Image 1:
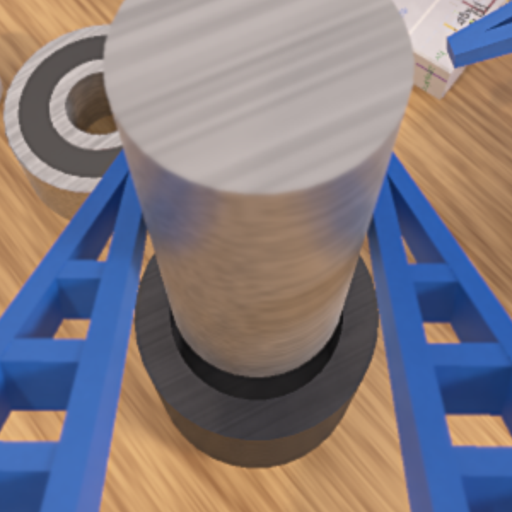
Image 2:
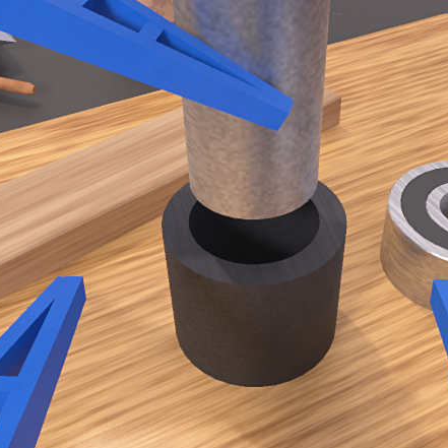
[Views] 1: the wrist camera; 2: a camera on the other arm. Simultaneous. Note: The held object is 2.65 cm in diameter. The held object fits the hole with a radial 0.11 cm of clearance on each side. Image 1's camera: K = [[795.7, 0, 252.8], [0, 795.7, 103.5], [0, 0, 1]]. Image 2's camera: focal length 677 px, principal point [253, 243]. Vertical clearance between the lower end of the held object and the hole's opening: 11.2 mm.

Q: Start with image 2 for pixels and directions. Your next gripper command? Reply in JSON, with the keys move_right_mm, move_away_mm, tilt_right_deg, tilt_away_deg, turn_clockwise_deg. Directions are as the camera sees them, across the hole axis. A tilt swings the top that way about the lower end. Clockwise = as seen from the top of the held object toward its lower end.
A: {"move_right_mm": 0.0, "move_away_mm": 0.0, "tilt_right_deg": 0, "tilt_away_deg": 0, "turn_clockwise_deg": 0}
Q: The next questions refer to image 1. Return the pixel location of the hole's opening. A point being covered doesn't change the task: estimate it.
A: [256, 309]
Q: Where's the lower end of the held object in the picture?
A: [256, 287]
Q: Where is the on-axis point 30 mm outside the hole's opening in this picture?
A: [257, 242]
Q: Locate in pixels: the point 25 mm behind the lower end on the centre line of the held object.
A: [257, 224]
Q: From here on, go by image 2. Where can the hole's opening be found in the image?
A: [254, 218]
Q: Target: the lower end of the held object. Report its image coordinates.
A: [253, 177]
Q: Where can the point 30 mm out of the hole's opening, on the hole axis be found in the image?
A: [252, 97]
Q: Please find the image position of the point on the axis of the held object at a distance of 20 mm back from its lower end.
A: [252, 91]
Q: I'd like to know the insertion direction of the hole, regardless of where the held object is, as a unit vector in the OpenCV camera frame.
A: [0.01, 0.73, 0.68]
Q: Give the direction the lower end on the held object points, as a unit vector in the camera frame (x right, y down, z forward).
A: [0.01, 0.73, 0.68]
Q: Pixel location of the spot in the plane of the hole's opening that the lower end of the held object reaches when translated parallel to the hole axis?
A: [254, 218]
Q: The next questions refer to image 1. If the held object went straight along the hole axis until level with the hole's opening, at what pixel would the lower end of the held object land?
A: [256, 309]
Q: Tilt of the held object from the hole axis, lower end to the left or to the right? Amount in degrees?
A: 0.0°
